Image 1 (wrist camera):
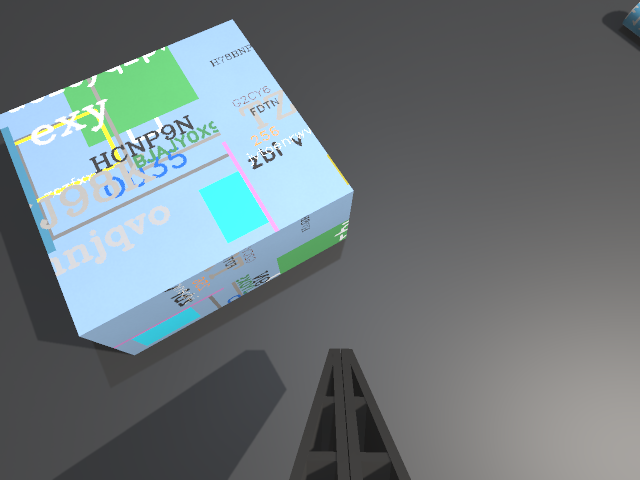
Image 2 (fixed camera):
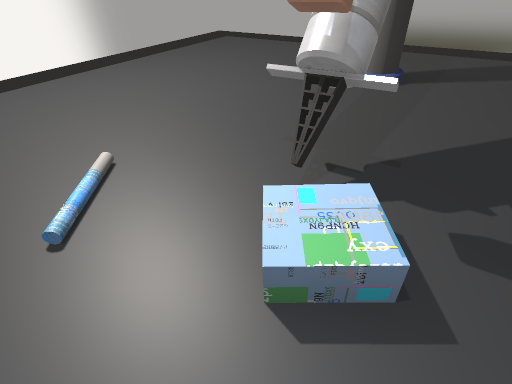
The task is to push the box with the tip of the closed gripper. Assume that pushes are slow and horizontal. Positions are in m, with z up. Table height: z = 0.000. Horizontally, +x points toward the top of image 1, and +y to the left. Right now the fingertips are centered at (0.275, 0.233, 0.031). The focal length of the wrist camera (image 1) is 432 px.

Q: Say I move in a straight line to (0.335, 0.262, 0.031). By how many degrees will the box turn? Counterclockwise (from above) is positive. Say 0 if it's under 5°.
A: 15

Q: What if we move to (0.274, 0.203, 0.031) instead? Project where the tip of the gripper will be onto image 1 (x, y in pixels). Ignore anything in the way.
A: (445, 375)
